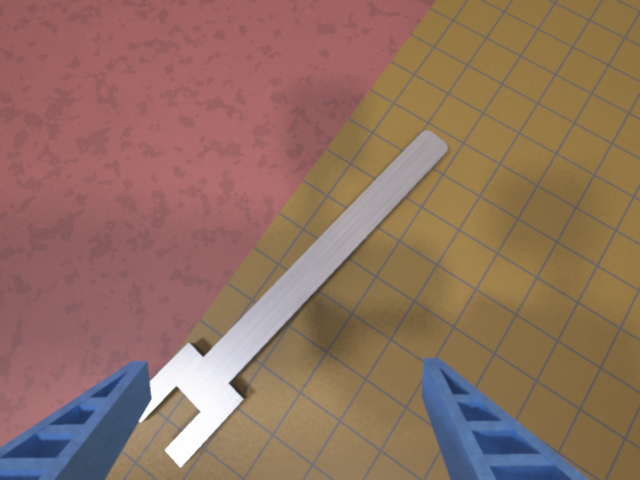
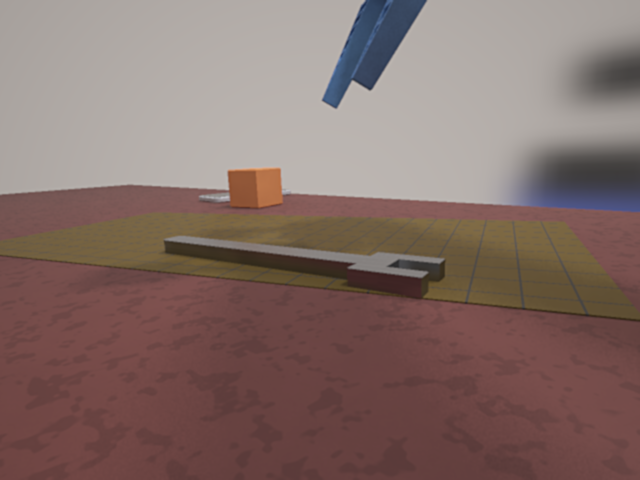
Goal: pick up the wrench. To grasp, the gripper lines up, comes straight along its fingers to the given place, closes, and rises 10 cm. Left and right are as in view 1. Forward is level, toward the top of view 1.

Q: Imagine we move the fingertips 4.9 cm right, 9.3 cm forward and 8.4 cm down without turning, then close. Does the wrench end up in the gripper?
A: No

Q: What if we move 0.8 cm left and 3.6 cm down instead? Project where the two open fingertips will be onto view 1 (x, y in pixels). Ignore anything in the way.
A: (167, 376) and (375, 374)

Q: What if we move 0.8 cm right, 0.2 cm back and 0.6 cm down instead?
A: (189, 387) and (449, 384)

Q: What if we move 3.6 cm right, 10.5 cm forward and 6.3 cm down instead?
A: (306, 132) and (459, 130)

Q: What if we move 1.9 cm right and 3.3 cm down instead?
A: (247, 376) and (460, 374)

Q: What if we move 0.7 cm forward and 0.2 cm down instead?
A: (156, 352) and (418, 350)
